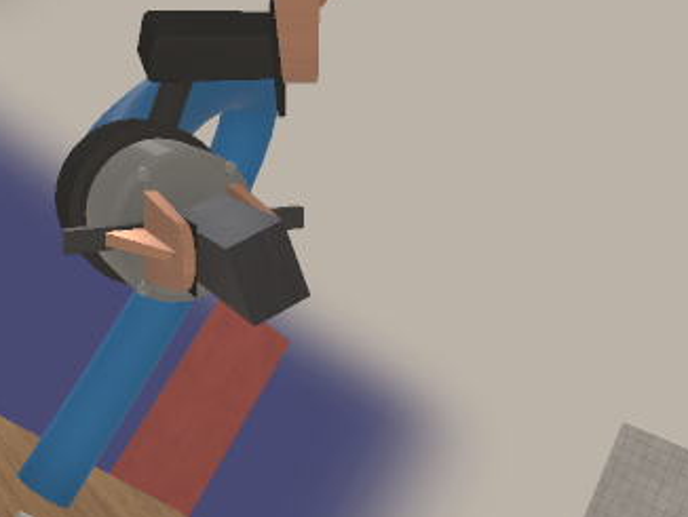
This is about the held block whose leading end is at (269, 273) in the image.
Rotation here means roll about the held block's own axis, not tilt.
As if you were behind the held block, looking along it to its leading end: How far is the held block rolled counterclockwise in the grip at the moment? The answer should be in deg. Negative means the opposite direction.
-20.4
